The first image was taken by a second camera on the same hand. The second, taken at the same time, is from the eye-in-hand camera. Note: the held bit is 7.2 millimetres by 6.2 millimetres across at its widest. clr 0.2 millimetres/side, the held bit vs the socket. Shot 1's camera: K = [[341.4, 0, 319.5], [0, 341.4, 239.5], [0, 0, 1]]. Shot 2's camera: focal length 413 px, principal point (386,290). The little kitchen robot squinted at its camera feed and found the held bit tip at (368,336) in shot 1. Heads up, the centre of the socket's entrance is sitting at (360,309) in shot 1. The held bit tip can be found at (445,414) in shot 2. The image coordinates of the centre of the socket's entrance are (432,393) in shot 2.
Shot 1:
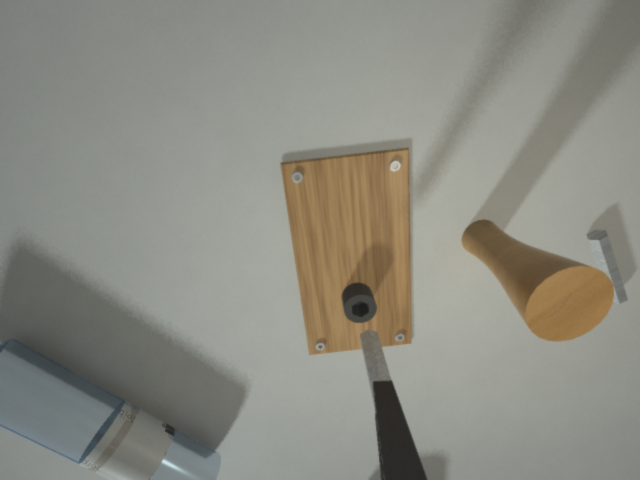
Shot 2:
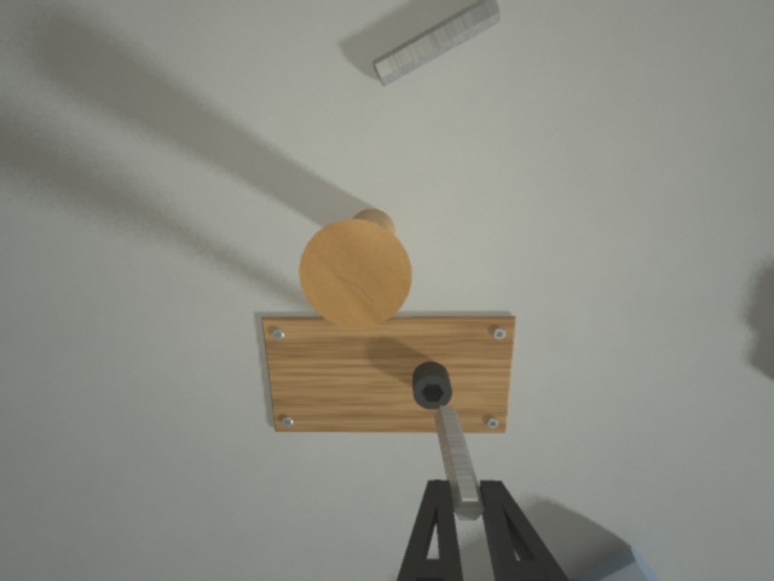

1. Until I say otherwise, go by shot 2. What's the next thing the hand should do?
Tilt the held bit's tail end 3 degrees left, pivoting on its tip. Move the held bit 3.1 mm left. Then push it straight in.
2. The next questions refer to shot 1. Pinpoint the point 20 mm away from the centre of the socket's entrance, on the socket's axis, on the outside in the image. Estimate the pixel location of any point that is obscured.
(369,342)
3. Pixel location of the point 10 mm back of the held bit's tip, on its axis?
(373,356)
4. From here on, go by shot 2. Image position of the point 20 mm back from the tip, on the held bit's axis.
(457,462)
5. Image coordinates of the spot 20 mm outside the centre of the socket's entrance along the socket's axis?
(437,432)
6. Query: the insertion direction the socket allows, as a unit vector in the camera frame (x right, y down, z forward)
[0.03, -0.31, 0.95]
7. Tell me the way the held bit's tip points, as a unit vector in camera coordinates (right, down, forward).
[-0.01, -0.31, 0.95]
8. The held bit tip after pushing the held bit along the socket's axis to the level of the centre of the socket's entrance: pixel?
(441,390)
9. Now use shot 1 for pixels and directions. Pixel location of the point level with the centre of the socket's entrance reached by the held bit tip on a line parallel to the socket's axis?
(363,315)
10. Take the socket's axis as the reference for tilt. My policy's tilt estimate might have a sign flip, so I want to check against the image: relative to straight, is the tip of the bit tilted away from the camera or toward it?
The tip is tilted toward the camera.
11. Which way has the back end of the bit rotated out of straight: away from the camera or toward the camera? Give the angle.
Away from the camera, 3°
